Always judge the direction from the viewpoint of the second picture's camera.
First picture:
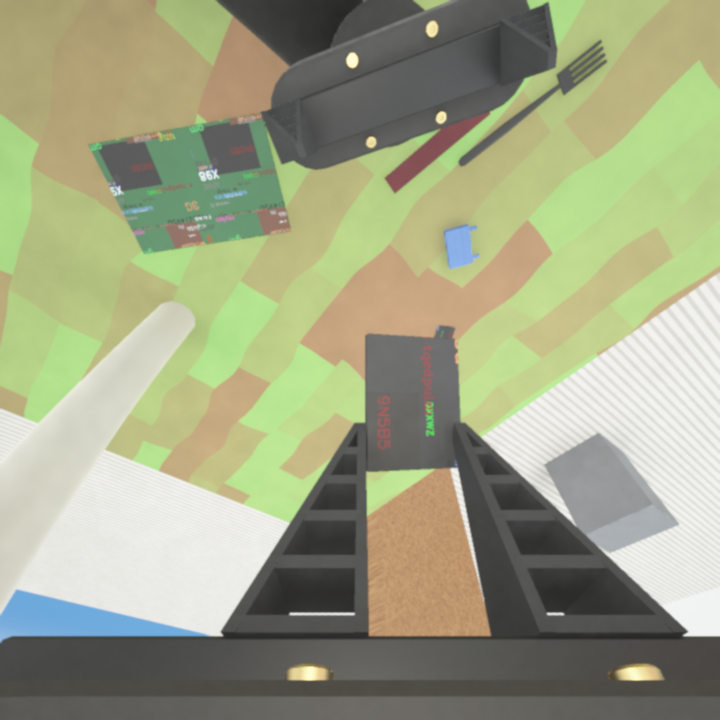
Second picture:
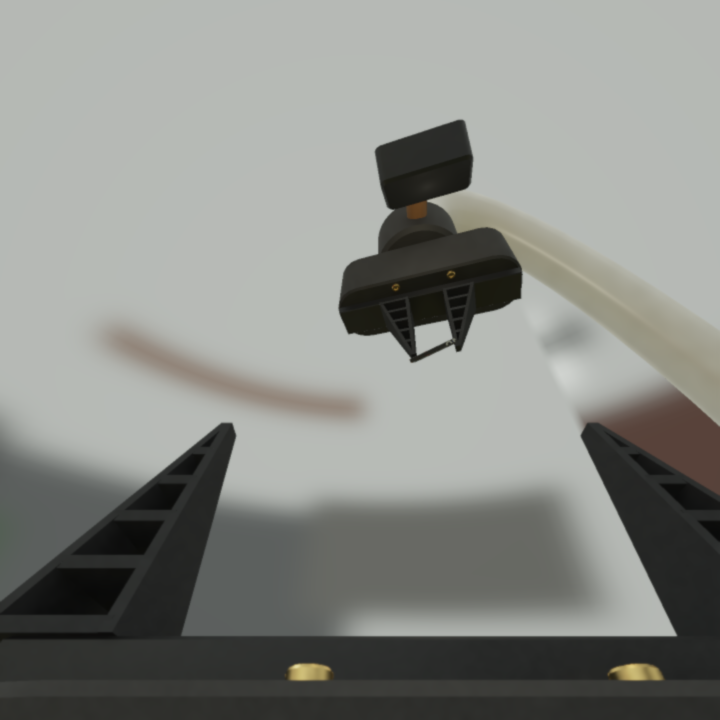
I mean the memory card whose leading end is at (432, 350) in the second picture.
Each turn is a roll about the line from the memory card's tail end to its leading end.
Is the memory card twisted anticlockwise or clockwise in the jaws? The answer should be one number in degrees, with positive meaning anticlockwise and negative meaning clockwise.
15
